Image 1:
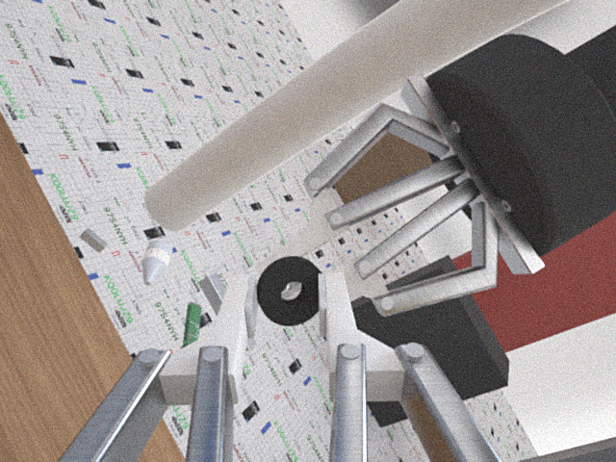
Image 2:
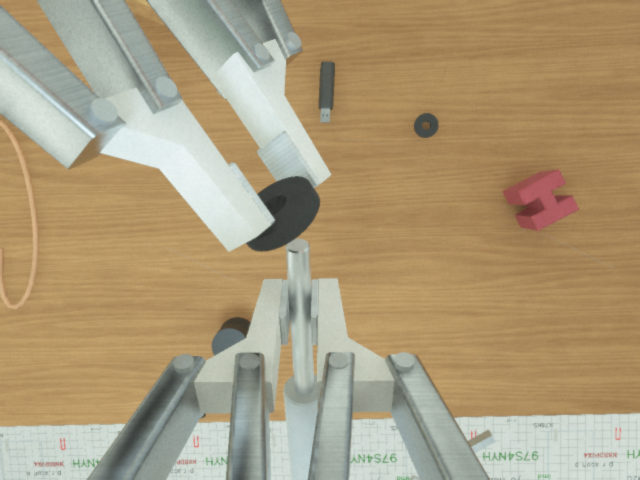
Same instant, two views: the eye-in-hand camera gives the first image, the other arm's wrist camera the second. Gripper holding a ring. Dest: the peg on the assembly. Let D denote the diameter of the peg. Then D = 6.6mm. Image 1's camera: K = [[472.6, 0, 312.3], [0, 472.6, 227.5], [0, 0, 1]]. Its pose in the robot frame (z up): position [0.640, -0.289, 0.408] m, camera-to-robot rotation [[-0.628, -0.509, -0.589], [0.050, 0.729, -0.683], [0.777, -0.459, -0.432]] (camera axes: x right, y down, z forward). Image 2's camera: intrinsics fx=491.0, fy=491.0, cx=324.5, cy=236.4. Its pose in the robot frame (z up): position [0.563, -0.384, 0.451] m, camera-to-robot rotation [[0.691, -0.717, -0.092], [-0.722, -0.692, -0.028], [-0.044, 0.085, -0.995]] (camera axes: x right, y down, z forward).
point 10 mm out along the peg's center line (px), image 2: (296, 212)

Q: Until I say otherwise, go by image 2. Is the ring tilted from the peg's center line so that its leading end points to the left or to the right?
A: right

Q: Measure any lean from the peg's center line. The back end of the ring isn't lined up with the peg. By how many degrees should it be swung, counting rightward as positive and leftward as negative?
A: +29°

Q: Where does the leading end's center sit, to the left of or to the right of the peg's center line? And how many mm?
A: left, 3.4 mm
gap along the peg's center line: 9.5 mm
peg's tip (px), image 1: (279, 283)

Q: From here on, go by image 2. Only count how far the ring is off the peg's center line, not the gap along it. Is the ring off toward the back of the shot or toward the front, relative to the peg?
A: Toward the front

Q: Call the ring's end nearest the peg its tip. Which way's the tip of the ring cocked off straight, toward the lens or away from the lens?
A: Away

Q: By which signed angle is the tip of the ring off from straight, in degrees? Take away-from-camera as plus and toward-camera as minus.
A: +4°
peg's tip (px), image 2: (297, 244)
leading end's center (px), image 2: (282, 219)
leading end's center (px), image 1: (289, 288)
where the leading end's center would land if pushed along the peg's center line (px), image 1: (290, 287)
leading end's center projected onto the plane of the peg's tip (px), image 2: (285, 250)
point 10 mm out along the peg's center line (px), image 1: (276, 283)
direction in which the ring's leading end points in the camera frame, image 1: [-0.33, -0.25, 0.91]

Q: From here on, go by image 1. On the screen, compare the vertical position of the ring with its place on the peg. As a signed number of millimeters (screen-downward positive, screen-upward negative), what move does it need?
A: -1.3 mm

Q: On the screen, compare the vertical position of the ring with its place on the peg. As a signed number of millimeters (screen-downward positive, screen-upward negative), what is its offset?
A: +1.3 mm
